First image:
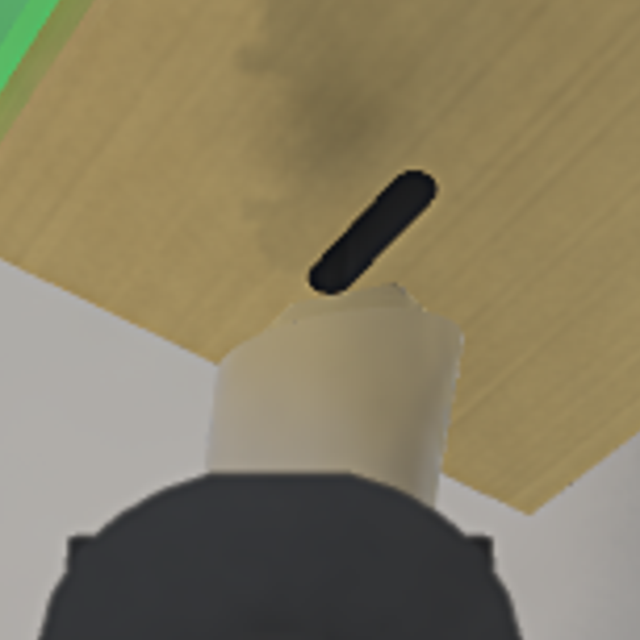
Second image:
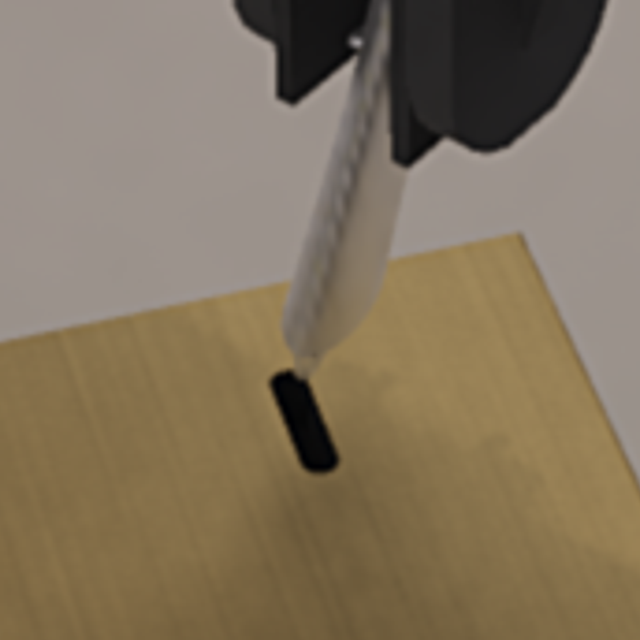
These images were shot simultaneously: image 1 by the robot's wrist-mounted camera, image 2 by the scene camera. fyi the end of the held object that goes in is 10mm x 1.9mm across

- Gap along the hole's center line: 6.2 mm
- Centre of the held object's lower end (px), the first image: [345, 302]
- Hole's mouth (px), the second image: [304, 421]
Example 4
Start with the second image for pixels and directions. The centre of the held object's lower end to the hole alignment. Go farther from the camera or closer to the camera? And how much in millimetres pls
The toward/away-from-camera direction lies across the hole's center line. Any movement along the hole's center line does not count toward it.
Closer, 1.0 mm
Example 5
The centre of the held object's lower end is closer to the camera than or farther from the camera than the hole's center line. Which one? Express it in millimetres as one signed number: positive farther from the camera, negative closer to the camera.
1.0
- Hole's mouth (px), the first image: [370, 235]
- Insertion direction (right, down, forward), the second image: [0.02, 0.71, 0.70]
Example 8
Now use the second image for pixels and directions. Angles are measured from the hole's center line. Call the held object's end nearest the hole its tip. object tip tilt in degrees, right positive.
-12
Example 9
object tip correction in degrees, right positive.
12
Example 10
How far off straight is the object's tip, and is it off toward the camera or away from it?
2°, away from the camera
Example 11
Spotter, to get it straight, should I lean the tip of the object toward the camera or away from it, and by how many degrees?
Toward the camera, 2°
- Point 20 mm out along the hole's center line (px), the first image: [380, 489]
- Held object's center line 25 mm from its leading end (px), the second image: [388, 89]
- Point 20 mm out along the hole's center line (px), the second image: [297, 212]
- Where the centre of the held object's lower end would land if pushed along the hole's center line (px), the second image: [321, 410]
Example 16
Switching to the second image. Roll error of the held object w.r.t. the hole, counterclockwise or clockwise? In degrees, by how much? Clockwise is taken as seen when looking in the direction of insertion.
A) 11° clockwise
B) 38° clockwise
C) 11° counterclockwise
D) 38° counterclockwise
B
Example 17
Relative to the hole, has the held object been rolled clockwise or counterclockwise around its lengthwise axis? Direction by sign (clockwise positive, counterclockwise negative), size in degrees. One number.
38
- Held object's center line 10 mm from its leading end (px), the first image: [330, 405]
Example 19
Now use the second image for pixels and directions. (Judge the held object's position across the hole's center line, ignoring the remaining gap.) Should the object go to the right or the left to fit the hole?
It should go to the left.
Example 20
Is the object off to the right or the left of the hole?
It's off to the right.
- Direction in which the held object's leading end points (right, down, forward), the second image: [-0.18, 0.67, 0.72]
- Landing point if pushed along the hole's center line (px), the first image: [344, 231]
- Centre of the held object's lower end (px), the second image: [319, 347]
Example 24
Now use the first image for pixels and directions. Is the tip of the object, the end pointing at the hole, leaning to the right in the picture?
Yes
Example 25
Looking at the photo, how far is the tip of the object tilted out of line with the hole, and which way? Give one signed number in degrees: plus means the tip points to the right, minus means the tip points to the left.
5°
